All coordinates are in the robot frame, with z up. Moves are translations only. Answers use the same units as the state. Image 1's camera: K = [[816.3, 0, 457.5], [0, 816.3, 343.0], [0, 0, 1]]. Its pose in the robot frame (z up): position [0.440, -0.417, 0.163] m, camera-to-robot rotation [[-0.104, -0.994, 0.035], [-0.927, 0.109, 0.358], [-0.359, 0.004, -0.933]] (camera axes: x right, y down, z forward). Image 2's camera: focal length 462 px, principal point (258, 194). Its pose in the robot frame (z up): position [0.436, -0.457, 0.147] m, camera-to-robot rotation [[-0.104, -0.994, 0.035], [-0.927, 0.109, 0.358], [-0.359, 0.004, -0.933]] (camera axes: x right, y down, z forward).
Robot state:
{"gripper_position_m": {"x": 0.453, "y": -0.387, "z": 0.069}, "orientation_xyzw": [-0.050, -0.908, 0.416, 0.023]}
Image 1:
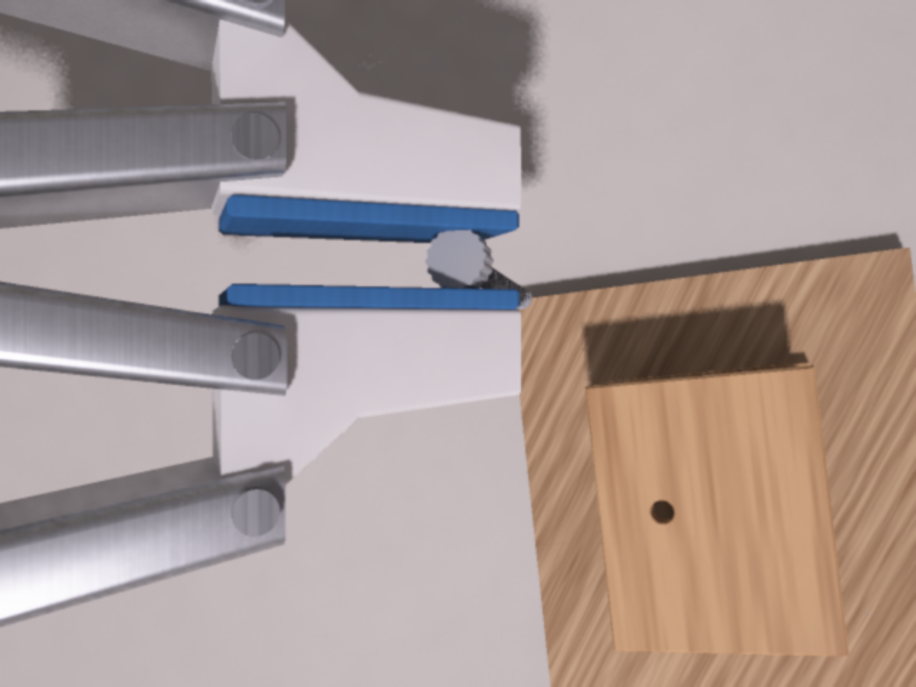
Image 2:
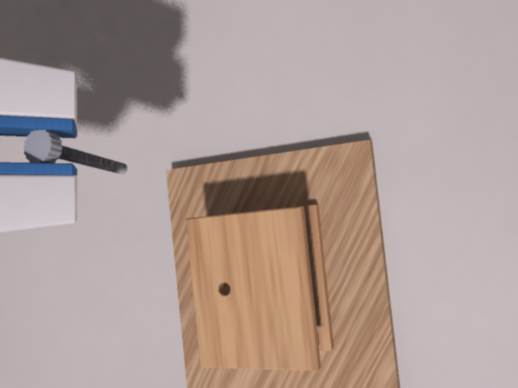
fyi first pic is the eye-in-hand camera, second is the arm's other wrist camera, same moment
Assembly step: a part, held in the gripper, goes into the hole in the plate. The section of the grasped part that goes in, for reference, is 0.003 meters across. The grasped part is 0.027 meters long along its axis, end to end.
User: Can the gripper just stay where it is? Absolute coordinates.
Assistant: {"x": 0.453, "y": -0.387, "z": 0.069}
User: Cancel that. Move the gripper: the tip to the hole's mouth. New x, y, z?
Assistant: {"x": 0.417, "y": -0.400, "z": 0.045}
